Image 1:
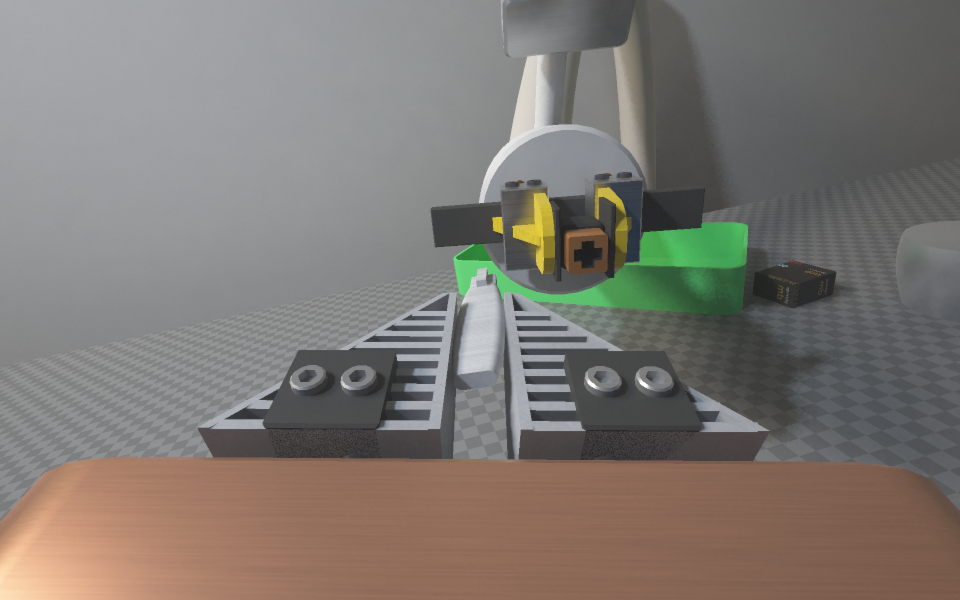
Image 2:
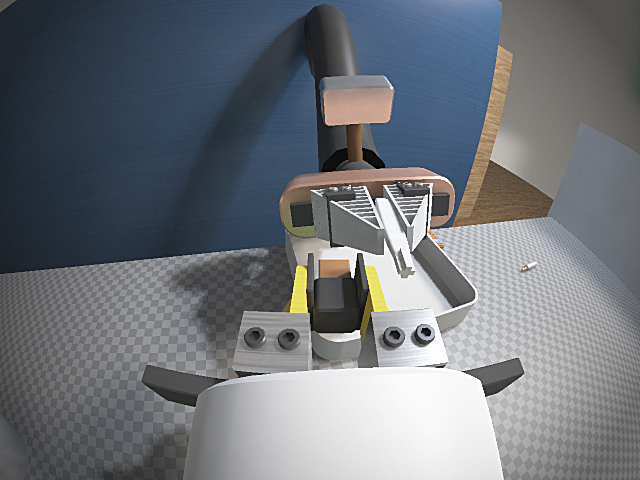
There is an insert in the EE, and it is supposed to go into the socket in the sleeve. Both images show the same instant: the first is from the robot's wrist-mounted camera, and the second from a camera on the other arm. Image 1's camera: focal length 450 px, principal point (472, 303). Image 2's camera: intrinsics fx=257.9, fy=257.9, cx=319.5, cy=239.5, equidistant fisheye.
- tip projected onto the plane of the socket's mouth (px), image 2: (408, 277)
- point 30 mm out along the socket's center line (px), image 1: (612, 287)
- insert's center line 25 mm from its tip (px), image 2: (394, 235)
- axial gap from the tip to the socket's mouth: 2.4 mm
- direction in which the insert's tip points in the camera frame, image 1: [0.05, -0.36, 0.93]
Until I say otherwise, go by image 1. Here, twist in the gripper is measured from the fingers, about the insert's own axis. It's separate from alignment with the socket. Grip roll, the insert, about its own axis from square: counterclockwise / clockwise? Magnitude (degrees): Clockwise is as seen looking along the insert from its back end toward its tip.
10 degrees counterclockwise
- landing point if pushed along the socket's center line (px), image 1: (484, 277)
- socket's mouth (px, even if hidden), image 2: (333, 270)
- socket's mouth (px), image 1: (588, 254)
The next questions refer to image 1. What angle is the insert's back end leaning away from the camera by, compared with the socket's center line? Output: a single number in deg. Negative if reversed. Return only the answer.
0
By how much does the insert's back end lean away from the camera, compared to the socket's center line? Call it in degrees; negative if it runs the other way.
0
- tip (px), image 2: (407, 272)
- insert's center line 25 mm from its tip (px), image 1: (481, 310)
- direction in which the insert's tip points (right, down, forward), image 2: [0.00, 0.63, -0.78]
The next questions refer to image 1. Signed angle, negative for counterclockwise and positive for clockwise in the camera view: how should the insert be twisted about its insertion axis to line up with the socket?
6°
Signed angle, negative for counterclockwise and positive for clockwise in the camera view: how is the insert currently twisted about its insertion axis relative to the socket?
-6°
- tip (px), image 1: (484, 279)
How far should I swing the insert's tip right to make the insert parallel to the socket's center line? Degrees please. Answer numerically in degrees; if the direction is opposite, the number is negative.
0
